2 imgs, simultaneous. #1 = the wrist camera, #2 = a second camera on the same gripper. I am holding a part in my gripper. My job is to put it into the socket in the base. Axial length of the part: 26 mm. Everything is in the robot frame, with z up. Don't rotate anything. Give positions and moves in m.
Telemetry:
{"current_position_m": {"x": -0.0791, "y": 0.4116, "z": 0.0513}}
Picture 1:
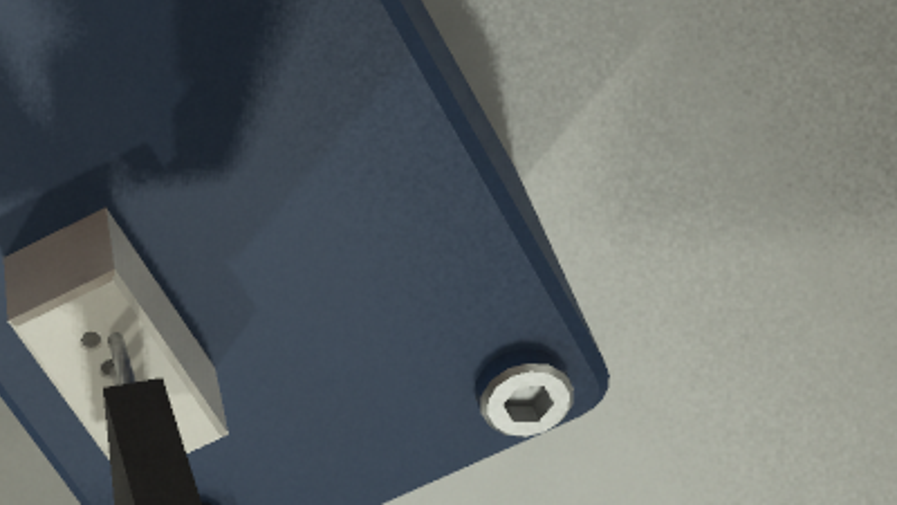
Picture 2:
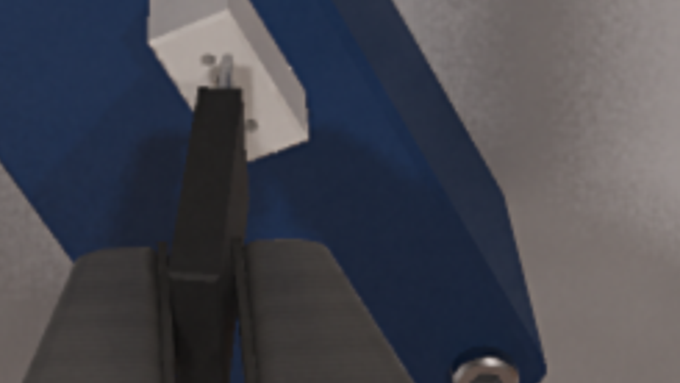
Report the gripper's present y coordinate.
0.4116 m
